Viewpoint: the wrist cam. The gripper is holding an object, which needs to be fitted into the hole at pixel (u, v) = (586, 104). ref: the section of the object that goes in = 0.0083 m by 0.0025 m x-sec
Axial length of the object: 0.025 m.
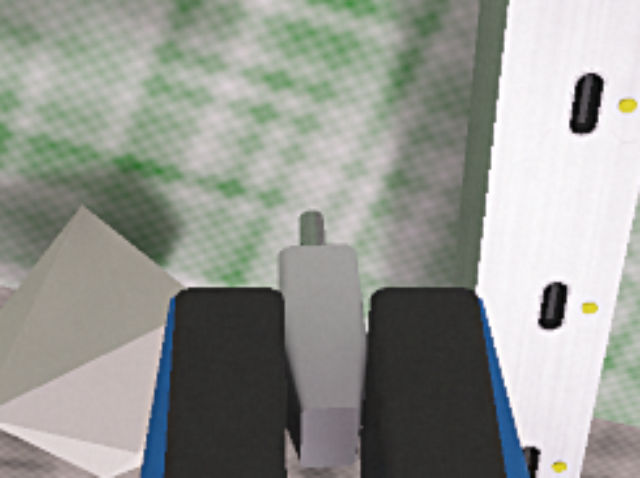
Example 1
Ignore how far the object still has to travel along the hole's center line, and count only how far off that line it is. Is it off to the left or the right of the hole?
left

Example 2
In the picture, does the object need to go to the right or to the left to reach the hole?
It needs to go to the right.

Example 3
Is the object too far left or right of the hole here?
left

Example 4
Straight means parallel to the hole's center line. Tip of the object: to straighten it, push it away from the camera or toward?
Away

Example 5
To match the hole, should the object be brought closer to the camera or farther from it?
Closer

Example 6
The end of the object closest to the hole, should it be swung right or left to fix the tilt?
It should be swung right.
